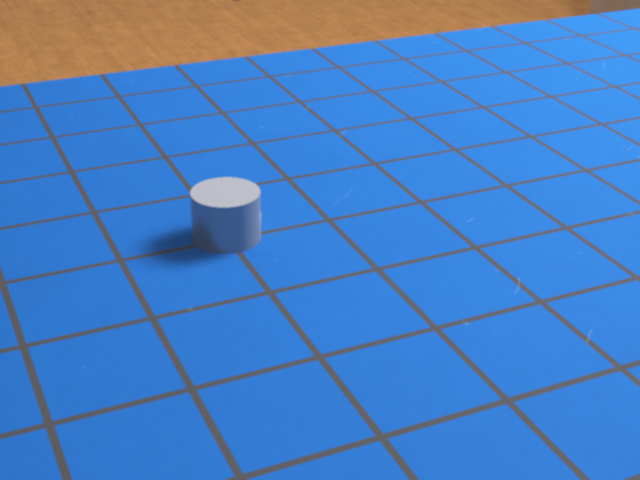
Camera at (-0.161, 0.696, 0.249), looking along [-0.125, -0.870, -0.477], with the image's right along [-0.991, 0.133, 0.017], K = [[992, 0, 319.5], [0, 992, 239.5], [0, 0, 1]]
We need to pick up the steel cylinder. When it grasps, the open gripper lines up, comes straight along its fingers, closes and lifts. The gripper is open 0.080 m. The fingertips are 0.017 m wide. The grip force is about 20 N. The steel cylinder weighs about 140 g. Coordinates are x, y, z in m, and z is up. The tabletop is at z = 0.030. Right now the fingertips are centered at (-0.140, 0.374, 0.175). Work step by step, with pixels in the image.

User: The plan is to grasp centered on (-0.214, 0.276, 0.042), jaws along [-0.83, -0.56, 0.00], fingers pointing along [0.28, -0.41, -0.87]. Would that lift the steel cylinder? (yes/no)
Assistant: Open fingertips: (237, 223) and (365, 175)
Their height above the table: 0.012 m
Way in: a finger hits the steel cylinder at (244, 205).
Answer: no
